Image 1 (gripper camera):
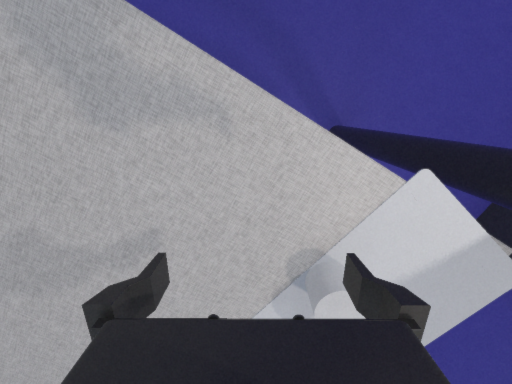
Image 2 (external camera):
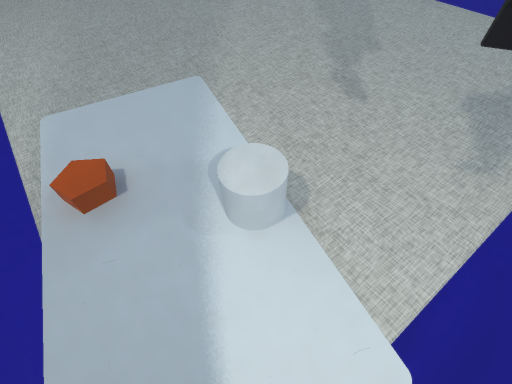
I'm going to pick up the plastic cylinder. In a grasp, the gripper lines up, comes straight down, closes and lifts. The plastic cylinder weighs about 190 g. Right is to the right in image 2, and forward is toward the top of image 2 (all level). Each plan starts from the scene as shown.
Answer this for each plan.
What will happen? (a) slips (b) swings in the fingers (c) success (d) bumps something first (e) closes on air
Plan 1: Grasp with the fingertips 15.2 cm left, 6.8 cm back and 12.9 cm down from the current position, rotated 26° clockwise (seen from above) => a
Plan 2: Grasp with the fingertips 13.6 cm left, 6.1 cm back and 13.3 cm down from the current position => a
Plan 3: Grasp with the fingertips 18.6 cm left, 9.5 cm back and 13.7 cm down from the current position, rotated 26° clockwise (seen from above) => d
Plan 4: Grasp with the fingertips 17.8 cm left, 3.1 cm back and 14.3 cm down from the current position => c
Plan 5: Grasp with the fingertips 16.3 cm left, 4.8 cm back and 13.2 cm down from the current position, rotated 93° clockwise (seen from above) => c
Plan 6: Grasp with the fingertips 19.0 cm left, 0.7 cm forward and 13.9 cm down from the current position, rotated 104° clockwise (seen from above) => d
